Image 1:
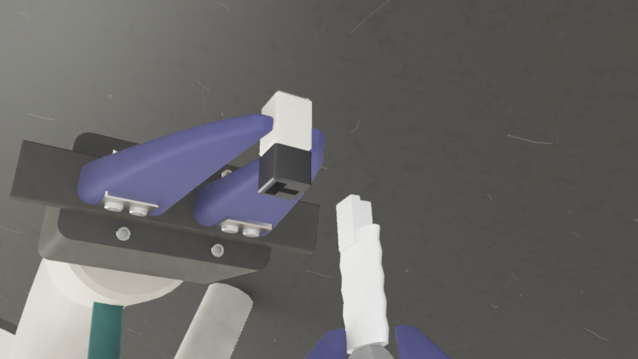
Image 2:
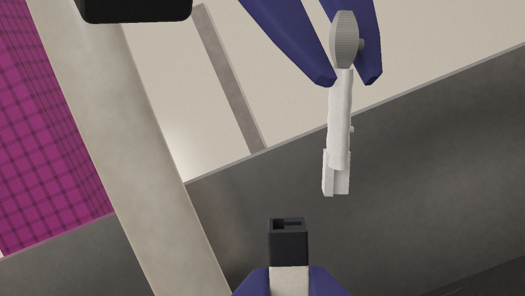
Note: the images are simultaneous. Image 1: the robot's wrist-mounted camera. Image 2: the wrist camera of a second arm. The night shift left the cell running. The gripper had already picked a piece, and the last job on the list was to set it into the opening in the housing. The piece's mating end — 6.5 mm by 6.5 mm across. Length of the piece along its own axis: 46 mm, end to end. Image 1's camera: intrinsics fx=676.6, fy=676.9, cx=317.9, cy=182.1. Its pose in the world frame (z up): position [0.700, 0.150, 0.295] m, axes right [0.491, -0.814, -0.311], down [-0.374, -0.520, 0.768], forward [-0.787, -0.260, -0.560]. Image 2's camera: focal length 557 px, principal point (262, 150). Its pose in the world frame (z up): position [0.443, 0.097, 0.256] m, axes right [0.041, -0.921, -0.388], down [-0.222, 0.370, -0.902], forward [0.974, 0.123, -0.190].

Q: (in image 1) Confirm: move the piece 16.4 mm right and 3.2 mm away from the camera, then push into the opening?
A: Not yet. That move goes the wrong way. Swing the piece's tail end 3° left, pivoting on its tip. Move the piece 16.4 mm left and 3.2 mm away from the camera. Then push it straight in.
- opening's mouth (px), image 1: (284, 190)
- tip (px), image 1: (356, 201)
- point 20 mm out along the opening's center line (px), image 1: (281, 273)
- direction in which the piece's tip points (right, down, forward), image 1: [-0.05, -0.91, 0.41]
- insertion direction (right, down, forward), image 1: [0.01, -0.90, 0.43]
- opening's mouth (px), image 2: (287, 223)
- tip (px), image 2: (335, 193)
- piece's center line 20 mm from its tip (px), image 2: (339, 117)
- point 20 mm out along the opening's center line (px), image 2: (284, 143)
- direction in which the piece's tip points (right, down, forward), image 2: [-0.02, 0.97, 0.22]
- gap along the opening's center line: 4.1 mm
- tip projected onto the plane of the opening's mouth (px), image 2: (335, 208)
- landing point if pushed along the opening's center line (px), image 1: (355, 184)
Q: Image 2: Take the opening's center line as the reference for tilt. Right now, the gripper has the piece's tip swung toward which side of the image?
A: Left
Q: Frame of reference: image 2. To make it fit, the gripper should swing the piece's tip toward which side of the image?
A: Right
